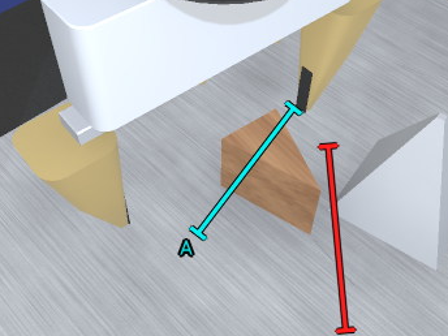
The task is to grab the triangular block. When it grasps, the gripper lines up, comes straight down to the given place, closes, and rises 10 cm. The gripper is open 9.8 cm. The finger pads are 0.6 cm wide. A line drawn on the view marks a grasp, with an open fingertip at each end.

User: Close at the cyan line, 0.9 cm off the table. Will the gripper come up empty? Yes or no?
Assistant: No
